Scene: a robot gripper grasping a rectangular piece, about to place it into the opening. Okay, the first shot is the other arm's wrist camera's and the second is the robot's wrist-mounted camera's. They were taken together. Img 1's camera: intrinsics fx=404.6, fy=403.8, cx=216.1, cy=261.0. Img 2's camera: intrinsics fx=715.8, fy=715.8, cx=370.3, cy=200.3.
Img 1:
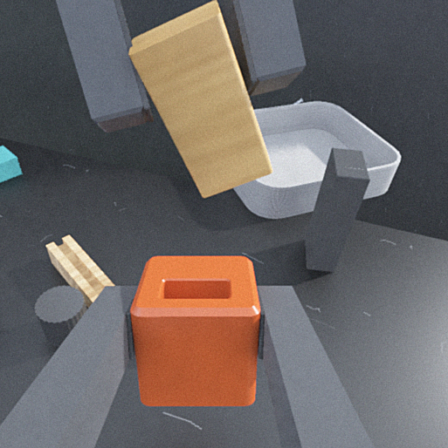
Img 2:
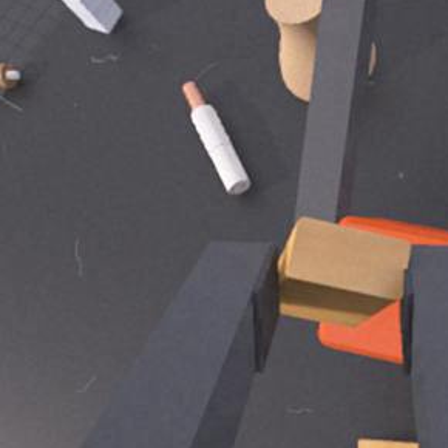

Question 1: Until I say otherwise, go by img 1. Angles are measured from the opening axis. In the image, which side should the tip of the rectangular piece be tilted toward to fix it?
Left
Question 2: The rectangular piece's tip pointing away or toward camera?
away
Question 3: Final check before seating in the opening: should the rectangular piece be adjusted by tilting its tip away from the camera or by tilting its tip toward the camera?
It should be adjusted by tilting its tip 20° toward the camera.
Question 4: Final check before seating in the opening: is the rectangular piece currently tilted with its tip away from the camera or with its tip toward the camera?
It is tilted with its tip 20° away from the camera.
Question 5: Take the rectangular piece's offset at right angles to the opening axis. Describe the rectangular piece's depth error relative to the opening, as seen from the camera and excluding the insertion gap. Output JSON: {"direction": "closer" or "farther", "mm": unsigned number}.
{"direction": "farther", "mm": 6}
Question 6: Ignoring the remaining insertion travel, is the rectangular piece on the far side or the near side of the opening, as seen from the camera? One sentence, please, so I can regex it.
It is on the far side.
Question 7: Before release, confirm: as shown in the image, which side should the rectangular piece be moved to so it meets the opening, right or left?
Left
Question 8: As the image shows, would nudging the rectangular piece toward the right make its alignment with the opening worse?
Yes
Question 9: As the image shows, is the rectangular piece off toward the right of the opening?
Yes
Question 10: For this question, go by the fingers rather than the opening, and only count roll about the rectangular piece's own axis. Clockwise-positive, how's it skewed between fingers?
+9°
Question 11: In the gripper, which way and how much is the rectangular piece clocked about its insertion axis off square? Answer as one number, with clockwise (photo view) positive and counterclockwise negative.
9°
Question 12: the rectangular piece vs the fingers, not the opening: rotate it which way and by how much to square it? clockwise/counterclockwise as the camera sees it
counterclockwise, 9°
